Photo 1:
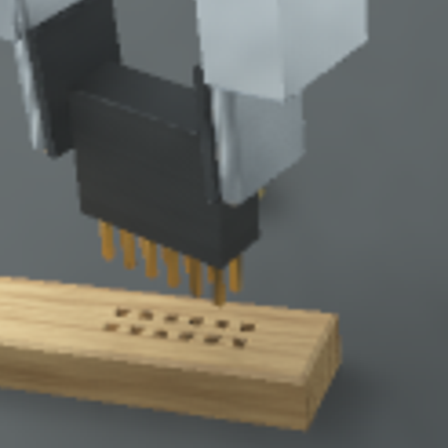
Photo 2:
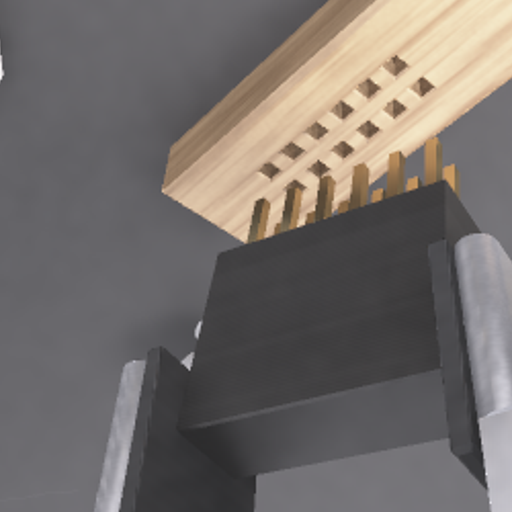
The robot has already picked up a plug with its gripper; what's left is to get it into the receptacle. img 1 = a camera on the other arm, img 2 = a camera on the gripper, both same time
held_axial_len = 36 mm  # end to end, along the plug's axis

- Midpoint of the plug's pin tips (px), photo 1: [171, 273]
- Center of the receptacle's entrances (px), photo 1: [178, 326]
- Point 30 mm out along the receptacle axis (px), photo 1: [159, 182]
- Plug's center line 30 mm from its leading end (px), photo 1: [162, 127]
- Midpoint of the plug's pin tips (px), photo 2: [354, 186]
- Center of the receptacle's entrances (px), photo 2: [342, 132]
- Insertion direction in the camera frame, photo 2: [0.02, -0.66, 0.75]
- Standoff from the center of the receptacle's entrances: 10.8 mm
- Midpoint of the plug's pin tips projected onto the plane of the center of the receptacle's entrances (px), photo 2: [352, 134]
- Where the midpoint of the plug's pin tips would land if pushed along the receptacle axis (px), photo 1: [178, 322]

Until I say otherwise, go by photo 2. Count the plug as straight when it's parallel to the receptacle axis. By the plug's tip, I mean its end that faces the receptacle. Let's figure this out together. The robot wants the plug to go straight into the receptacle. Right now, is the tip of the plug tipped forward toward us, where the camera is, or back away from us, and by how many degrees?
Forward toward us, 2 degrees.

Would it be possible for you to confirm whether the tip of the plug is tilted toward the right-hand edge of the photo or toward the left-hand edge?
It is tilted toward the right-hand edge.

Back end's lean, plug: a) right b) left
b

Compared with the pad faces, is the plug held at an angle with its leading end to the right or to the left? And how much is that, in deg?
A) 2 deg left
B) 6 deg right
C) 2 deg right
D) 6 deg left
B

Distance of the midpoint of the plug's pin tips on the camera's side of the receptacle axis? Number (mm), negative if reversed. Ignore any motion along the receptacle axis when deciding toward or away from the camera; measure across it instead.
-0.5

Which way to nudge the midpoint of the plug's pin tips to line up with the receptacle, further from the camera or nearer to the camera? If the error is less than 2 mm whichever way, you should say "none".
none

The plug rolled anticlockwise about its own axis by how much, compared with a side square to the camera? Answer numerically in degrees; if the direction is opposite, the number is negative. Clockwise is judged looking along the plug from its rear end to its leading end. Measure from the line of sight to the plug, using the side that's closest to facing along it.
33

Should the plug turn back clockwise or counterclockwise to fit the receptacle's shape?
counterclockwise

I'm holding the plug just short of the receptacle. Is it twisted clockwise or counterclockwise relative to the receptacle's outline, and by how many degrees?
Clockwise, 17 degrees.

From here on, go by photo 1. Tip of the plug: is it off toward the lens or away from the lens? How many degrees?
Away from the lens, 5°

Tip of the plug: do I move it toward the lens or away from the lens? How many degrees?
Toward the lens, 5°

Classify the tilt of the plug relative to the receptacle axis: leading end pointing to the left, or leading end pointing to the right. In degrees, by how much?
Left, 3 deg

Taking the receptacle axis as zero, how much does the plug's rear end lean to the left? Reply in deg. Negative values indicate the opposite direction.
-3
